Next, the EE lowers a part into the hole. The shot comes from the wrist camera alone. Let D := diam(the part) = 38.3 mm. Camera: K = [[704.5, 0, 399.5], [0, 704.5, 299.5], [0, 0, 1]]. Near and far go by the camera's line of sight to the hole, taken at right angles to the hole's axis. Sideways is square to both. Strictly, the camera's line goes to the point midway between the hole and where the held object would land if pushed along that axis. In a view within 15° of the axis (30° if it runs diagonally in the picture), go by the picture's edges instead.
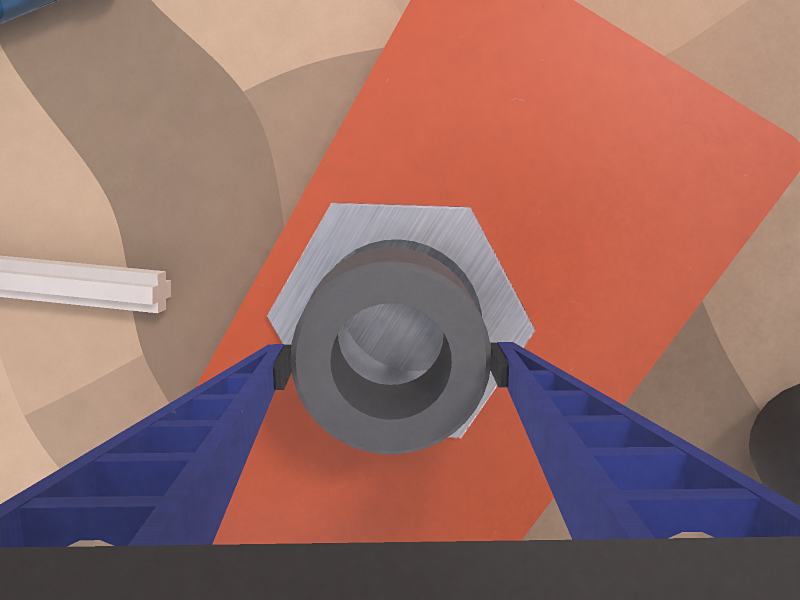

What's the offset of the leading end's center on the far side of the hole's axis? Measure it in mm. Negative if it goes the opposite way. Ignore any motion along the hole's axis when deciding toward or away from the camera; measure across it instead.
0
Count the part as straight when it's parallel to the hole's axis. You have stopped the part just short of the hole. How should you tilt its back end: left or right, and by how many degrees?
Left, 7.9°
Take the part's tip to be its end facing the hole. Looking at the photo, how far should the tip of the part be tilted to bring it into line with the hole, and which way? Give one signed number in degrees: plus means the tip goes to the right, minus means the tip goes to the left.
7.9°
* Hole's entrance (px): (397, 323)
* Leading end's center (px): (390, 334)
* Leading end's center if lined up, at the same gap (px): (390, 334)
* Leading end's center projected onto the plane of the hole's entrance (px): (397, 324)
